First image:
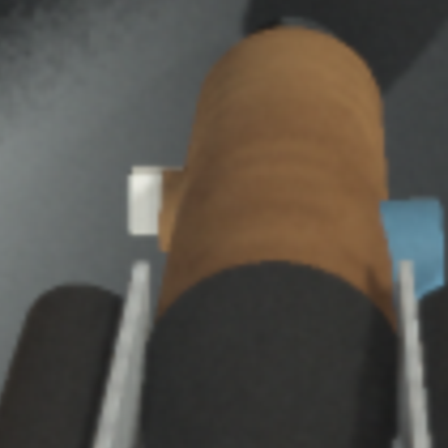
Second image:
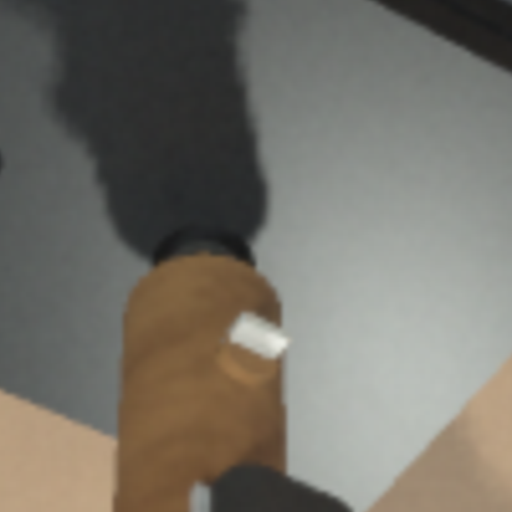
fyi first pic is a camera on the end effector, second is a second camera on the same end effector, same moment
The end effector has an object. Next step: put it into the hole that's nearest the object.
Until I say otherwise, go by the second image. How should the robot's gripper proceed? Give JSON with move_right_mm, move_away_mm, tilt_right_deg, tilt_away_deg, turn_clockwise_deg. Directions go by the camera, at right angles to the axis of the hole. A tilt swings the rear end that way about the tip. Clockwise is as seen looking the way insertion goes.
{"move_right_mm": 0.0, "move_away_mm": 0.0, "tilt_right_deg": 0, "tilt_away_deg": 0, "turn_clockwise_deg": 0}
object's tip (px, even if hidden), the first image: (291, 74)
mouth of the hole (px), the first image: (291, 74)
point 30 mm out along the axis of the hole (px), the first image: (279, 291)
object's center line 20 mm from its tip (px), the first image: (283, 206)
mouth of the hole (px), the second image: (203, 267)
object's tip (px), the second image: (203, 268)
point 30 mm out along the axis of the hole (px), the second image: (200, 501)
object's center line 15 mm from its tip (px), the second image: (202, 377)
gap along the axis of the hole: 0.2 mm
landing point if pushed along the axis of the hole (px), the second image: (203, 267)
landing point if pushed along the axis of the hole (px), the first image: (291, 73)
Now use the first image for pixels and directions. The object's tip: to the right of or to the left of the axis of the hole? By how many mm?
0.0 mm
